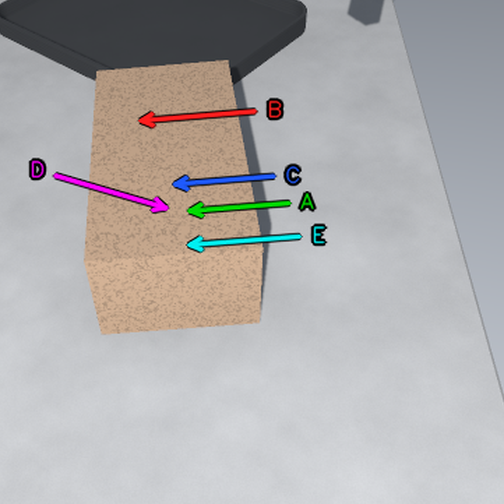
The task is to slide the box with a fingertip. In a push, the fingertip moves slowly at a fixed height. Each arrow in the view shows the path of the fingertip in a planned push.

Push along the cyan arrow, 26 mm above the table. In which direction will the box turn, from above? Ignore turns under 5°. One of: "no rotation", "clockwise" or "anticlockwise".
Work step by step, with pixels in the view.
The push goes from [299, 236] to [189, 244].
In the view, it goes mostly left.
The center of mass is at [170, 185]. Projected to the push's height, it's at [171, 192].
The push's line passes below the center of mass.
Pushing left, below the center of mass, turns it clockwise.
Answer: clockwise
